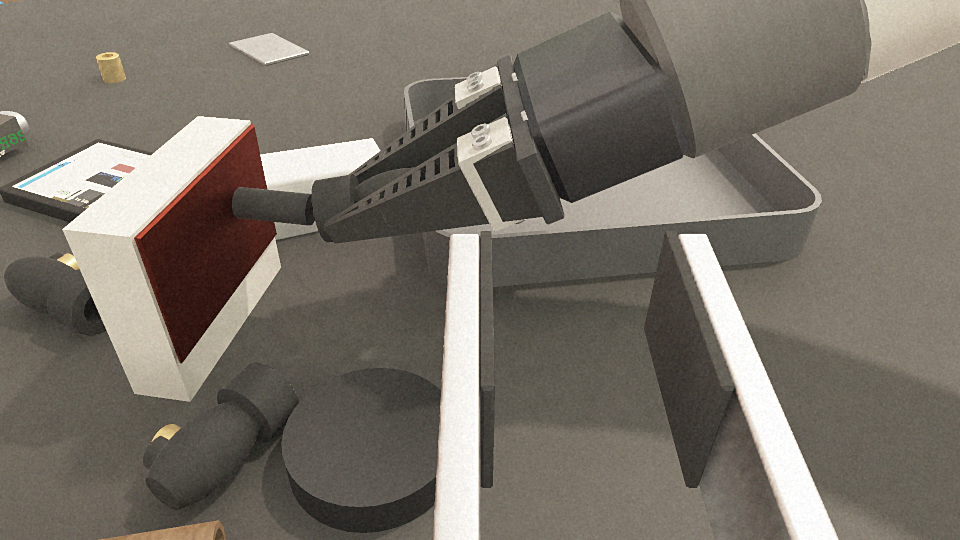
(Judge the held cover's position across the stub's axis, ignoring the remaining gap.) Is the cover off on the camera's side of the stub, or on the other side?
the camera's side

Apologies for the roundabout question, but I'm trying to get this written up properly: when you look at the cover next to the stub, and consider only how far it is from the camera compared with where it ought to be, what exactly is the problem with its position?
It's too close to the camera

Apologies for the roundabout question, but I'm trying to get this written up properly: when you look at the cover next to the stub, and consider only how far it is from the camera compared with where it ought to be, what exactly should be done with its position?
Move it farther from the camera

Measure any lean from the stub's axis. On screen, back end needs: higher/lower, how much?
Lower, 15°

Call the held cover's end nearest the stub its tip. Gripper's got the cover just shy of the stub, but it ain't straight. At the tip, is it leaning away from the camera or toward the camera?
Toward
